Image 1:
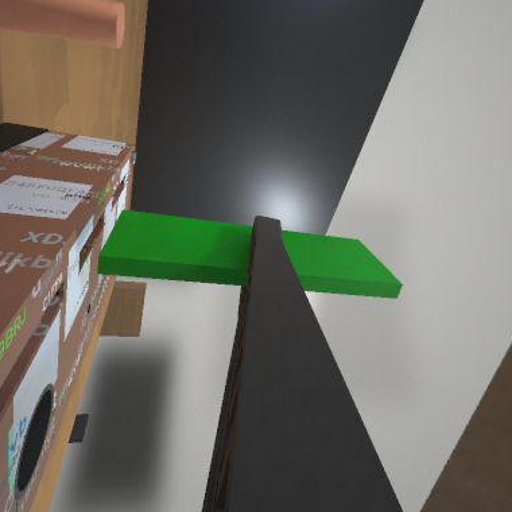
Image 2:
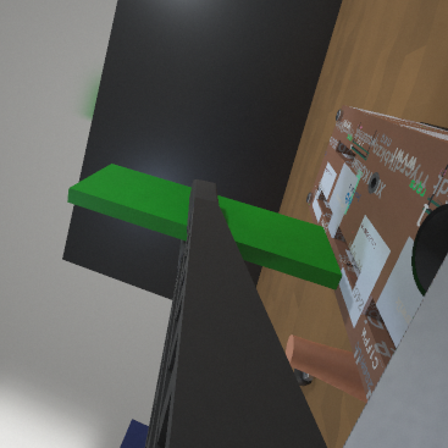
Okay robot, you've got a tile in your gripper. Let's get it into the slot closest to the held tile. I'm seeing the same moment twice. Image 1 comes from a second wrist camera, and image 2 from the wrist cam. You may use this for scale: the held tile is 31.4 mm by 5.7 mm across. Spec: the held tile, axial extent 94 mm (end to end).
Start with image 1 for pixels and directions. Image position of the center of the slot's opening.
[94, 235]
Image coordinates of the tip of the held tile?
[111, 237]
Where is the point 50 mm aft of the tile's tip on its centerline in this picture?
[265, 254]
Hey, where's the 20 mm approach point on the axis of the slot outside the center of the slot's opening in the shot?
[160, 241]
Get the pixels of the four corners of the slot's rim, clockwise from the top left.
[106, 207], [105, 222], [78, 272], [80, 252]
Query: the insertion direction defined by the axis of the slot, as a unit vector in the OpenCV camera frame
[-0.96, -0.14, -0.25]
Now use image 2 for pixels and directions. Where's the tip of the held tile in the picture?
[329, 254]
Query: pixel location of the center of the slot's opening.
[344, 252]
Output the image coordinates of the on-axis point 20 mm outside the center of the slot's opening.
[288, 235]
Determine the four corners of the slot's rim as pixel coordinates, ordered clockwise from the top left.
[337, 225], [359, 272], [352, 288], [332, 237]
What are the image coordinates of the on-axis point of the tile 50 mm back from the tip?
[195, 212]
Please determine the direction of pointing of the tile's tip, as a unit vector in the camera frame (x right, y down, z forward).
[0.95, 0.27, -0.15]
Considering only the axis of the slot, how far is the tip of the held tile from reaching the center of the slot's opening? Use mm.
5 mm
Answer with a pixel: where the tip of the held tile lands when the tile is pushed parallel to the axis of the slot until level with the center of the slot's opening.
[344, 259]
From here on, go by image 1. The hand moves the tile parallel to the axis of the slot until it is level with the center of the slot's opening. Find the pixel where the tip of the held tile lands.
[92, 235]
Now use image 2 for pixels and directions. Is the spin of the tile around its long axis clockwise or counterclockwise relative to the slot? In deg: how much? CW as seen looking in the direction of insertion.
0.0 deg
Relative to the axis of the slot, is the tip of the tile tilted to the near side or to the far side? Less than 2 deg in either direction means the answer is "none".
none
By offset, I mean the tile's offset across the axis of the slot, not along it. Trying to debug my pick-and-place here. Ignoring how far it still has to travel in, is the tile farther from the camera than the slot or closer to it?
Closer
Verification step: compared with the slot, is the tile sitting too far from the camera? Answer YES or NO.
NO
